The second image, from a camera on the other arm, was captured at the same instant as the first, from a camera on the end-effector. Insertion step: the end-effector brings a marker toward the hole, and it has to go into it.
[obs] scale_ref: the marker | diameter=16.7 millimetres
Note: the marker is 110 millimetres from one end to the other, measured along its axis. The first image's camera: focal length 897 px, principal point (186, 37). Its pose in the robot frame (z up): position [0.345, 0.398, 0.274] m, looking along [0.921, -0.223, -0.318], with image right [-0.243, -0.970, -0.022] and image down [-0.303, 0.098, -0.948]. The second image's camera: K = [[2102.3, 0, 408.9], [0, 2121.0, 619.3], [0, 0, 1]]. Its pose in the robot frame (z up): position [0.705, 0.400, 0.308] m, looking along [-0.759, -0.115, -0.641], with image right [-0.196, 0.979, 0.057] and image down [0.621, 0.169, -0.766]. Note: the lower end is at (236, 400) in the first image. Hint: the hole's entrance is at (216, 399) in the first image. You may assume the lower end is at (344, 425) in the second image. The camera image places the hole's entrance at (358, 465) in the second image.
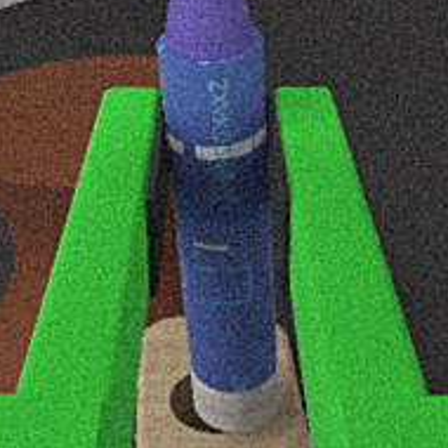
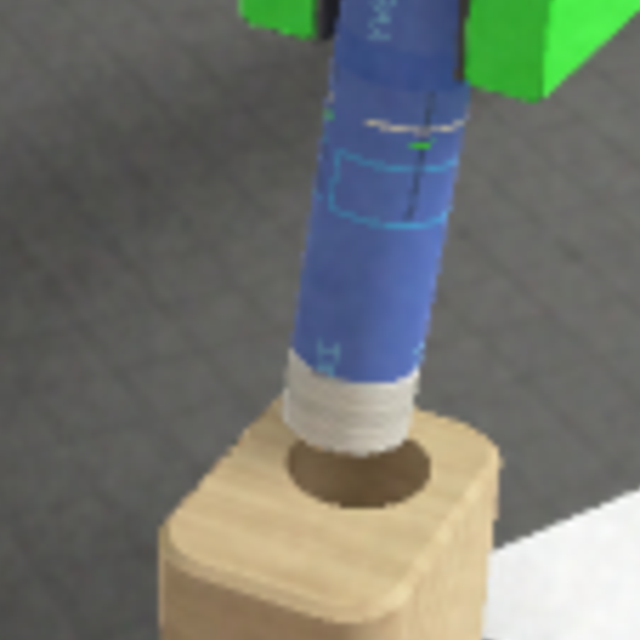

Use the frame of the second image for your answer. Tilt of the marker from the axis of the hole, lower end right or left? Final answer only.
left
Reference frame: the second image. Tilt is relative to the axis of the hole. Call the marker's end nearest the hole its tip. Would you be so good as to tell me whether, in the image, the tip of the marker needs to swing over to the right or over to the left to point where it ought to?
It needs to swing 6° over to the right.
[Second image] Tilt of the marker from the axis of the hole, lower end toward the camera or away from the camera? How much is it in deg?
toward, 5°
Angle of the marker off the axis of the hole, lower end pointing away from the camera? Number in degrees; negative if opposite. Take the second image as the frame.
-5
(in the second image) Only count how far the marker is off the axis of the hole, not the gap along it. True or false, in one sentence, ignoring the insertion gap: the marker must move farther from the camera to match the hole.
False, it must not move farther from the camera.
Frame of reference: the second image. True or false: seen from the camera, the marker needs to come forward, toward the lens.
True
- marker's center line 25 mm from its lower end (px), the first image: (229, 302)
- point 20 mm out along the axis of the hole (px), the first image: (214, 314)
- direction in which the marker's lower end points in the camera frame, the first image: [0.08, 0.90, 0.43]
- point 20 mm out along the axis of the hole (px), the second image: (365, 332)
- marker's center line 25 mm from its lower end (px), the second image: (373, 250)
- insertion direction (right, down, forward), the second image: [-0.06, 0.77, 0.64]
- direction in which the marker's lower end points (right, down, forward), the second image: [-0.16, 0.81, 0.56]
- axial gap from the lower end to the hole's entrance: 2.6 mm
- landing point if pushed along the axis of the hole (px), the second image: (343, 442)
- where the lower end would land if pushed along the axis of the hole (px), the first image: (236, 411)
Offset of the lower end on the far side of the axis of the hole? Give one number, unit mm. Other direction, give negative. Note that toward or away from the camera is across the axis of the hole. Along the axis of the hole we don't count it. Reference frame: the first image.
-3.3
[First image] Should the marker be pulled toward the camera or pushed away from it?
pushed
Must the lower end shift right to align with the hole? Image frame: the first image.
no
